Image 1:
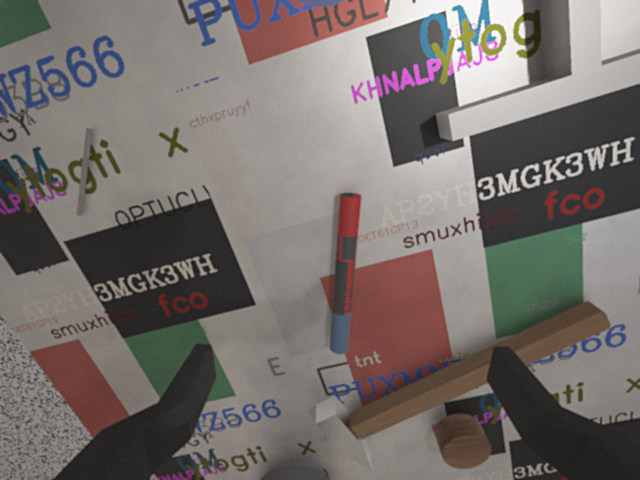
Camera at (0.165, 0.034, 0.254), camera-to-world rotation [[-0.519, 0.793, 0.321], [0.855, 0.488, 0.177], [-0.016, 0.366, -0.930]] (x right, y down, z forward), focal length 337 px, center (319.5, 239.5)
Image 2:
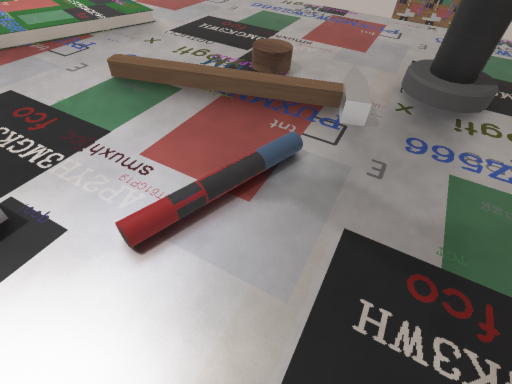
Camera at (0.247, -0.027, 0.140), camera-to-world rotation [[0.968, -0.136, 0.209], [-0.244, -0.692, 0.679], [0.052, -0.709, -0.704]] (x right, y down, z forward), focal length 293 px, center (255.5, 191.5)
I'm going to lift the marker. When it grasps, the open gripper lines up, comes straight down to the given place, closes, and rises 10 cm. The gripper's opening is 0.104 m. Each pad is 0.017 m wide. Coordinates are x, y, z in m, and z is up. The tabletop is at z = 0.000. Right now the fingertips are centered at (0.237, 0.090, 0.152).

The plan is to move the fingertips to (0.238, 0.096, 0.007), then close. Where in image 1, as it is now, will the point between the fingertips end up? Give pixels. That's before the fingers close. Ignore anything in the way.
(344, 237)

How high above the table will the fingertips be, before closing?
0.007 m

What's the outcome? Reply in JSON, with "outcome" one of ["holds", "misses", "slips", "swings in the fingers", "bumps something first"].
{"outcome": "holds"}

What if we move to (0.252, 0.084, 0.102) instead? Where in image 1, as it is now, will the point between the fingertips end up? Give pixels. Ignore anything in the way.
(320, 311)

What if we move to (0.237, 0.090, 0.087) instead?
(342, 280)

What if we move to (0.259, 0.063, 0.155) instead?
(259, 380)

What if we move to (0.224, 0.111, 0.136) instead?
(408, 336)

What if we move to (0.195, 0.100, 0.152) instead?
(442, 293)

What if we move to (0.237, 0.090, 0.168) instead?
(354, 395)

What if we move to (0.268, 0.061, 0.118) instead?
(261, 331)

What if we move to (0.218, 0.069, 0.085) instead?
(329, 235)
